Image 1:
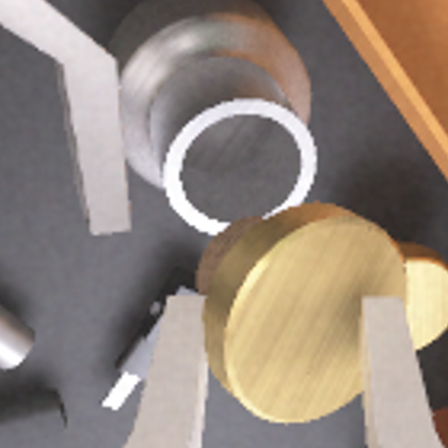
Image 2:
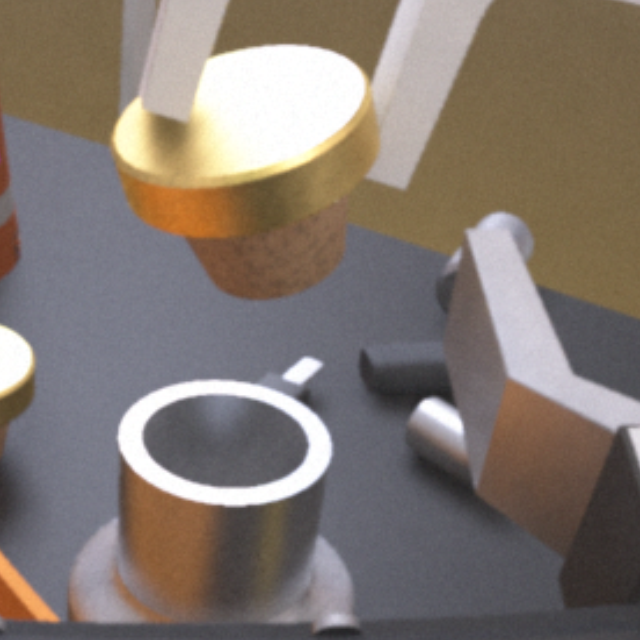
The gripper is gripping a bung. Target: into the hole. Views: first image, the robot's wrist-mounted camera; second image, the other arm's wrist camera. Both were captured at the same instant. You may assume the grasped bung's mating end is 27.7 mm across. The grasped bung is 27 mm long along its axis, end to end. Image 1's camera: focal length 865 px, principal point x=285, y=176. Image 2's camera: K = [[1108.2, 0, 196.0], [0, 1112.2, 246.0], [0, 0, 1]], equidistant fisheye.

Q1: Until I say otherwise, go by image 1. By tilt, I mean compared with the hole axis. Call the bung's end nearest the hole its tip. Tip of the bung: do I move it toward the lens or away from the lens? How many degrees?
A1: Toward the lens, 2.7°

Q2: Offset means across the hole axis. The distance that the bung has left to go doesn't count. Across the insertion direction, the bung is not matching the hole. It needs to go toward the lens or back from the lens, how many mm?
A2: Toward the lens, 2.4 mm.

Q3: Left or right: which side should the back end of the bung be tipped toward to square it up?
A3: Left

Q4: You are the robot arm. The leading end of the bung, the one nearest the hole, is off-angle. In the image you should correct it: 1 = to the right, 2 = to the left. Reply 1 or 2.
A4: 1

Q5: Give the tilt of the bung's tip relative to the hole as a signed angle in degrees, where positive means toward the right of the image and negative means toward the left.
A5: -19.9°

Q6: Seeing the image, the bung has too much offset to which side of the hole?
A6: The left

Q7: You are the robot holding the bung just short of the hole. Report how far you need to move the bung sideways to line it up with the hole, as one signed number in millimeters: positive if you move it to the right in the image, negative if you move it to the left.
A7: +7.2 mm
